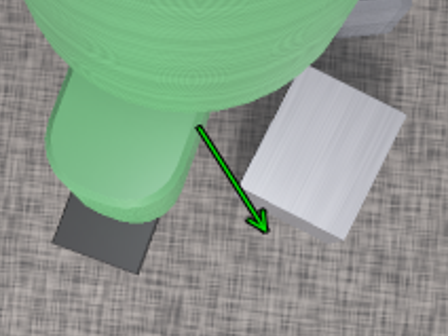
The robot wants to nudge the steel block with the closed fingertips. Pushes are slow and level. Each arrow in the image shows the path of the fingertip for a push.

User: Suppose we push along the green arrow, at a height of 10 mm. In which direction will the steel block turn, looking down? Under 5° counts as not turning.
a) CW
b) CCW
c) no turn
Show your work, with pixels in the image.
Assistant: The push goes from [199, 127] to [264, 229].
In the image, it goes mostly down.
The center of mass is at [316, 156].
The push's line passes left of the center of mass.
Pushing down, left of the center of mass, turns it counterclockwise.
Answer: b
